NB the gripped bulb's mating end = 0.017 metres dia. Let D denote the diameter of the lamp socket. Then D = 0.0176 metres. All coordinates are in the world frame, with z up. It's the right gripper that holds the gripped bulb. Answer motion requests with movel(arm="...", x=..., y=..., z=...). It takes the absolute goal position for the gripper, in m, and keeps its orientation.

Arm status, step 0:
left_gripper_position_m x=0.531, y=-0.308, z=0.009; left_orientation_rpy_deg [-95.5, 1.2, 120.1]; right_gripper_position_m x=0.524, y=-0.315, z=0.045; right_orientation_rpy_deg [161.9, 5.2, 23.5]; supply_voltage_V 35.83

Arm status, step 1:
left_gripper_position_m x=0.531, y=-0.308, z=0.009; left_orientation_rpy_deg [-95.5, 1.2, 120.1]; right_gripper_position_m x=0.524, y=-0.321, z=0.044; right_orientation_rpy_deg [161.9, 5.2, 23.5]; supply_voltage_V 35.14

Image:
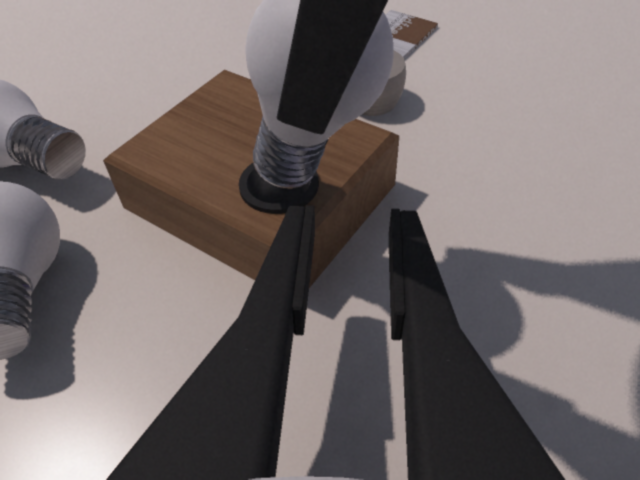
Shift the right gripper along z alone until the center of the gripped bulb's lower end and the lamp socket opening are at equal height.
movel(arm="right", x=0.524, y=-0.321, z=0.035)
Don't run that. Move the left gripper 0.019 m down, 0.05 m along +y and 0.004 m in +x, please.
movel(arm="left", x=0.535, y=-0.258, z=-0.010)
